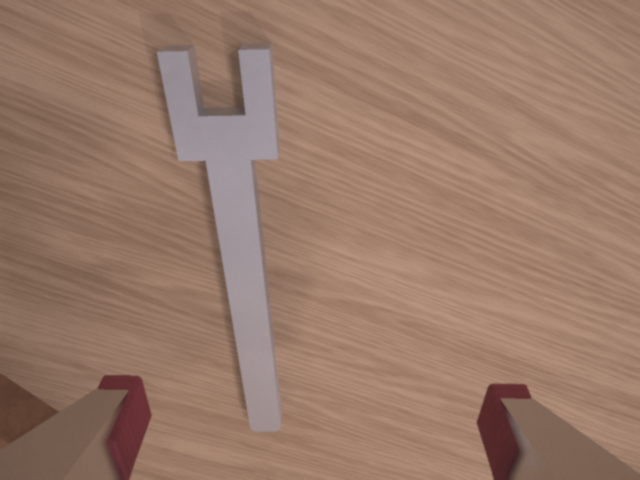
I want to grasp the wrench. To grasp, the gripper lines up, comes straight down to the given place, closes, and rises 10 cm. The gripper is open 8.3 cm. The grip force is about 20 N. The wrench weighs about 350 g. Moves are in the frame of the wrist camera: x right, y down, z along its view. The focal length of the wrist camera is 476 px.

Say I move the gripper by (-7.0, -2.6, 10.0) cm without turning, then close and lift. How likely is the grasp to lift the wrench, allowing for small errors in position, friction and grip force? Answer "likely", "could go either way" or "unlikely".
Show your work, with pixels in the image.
Open fingertips: (74, 268) and (255, 272)
Their height above the table: 0.8 cm
Way in: a finger hits the wrench at (256, 286).
Answer: unlikely
